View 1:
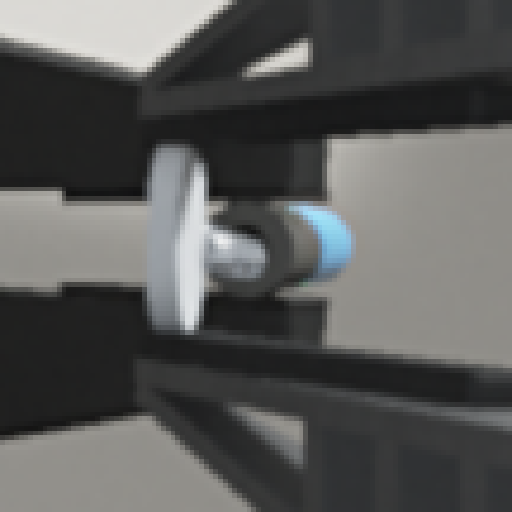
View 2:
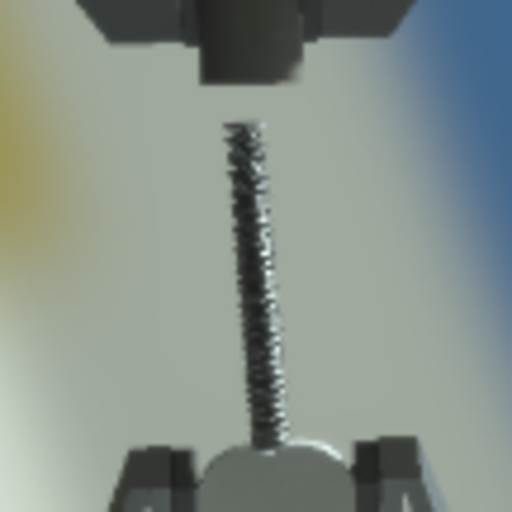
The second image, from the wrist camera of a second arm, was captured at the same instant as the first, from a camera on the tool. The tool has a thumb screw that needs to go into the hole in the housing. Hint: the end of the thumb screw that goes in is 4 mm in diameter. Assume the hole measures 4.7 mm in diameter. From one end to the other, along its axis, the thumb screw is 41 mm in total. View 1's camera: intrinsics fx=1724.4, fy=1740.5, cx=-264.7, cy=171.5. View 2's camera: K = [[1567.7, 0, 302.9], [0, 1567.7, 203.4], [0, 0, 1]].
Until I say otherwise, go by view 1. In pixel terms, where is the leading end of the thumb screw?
(246, 258)
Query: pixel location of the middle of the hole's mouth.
(245, 248)
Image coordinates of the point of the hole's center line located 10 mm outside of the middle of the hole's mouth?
(228, 249)
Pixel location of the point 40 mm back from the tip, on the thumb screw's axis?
(165, 235)
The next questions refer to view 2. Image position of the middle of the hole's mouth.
(252, 83)
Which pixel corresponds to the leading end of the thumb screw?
(243, 122)
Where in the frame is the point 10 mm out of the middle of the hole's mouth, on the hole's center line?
(255, 193)
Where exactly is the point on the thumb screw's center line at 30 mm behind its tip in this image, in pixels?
(271, 442)
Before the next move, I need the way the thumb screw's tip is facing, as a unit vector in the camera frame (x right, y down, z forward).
[-0.08, -0.99, -0.11]
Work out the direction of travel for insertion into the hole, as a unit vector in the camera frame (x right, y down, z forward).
[-0.03, -0.99, -0.10]
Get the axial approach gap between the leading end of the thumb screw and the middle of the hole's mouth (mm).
4 mm
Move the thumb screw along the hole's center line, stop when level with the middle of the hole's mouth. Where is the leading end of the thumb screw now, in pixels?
(242, 83)
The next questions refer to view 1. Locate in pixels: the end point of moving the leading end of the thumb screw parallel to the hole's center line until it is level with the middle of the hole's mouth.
(252, 258)
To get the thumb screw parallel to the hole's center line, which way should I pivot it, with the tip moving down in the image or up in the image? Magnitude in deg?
Up, 3 degrees
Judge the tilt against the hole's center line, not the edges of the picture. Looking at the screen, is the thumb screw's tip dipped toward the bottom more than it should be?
Yes
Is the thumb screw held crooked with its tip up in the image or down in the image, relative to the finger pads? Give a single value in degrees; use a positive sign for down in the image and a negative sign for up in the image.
3
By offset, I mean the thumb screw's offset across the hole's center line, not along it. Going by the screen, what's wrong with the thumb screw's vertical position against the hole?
It's low
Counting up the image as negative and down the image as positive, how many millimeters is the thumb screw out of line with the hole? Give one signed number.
+1 mm
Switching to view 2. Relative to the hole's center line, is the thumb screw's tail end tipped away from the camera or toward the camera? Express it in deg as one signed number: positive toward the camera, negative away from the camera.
0
